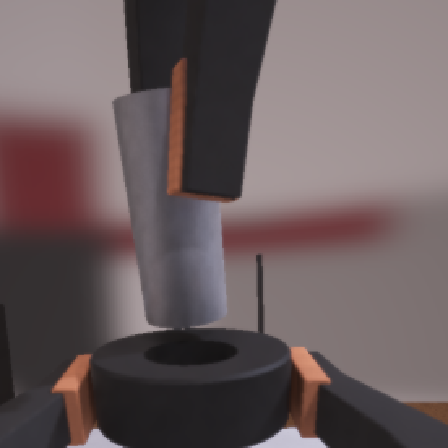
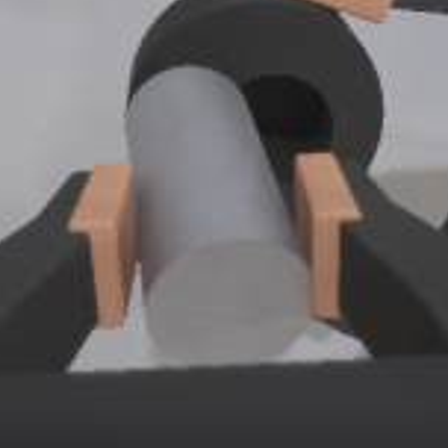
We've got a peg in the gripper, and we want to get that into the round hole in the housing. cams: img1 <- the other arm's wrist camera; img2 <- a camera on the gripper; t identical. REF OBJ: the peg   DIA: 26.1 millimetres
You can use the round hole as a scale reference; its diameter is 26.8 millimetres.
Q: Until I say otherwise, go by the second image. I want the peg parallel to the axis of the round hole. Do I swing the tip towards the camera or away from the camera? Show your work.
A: If it were straight, the peg would be seen about 23° from end-on
It's seen about 29° from end-on
Its rear end leans 29 - 23 = 6° away from the camera, so its tip points towards the camera
Answer: Away

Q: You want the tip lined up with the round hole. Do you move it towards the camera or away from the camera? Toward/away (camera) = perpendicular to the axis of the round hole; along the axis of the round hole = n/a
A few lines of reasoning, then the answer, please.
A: The second image: tip at (187, 123), round hole at (273, 132)
The first image: tip at (186, 314), round hole at (190, 351)
Let g be the gap along the axis, d the offset away from the second image's camera, and s the offset to the right in the second image
s ≈ -18.0 mm
In the second image it looks -7.0 mm out along the axis: 0.42 g + 0.9 d + 0.11 s = -7.0
In the first image it looks 11.8 mm out along the axis: 0.97 g - 0.12 d - 0.23 s = 11.8
Solving: g = 6.8 mm, d = -8.8 mm
Answer: Away
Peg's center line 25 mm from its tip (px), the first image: (177, 233)
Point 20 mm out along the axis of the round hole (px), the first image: (187, 279)
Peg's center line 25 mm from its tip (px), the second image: (203, 187)
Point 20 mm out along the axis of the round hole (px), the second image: (285, 171)
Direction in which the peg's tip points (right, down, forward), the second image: [-0.16, -0.56, 0.81]
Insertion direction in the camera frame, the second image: [-0.08, -0.49, 0.87]
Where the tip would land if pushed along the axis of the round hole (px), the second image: (187, 111)
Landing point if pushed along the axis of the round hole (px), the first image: (187, 335)

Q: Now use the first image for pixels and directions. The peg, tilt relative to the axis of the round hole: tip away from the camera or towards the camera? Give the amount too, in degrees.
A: 6° away

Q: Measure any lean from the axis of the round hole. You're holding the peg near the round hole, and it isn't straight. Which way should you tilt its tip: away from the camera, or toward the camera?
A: toward
